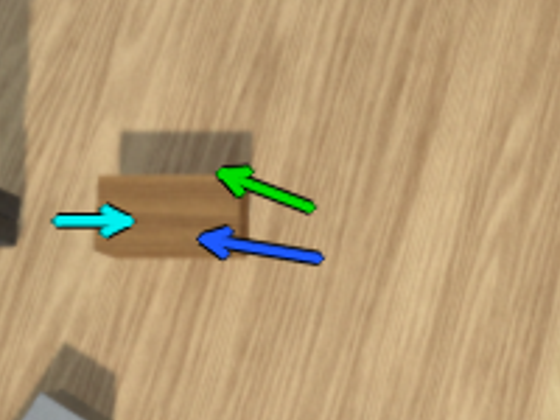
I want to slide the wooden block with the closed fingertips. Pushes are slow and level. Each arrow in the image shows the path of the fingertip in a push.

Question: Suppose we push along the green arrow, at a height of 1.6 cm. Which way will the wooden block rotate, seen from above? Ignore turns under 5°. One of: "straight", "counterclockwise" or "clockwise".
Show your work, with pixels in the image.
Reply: The push goes from (309, 207) to (223, 173).
In the image, it goes mostly left.
The center of mass is at (175, 218).
The push's line passes above the center of mass.
Pushing left, above the center of mass, turns it counterclockwise.
Answer: counterclockwise
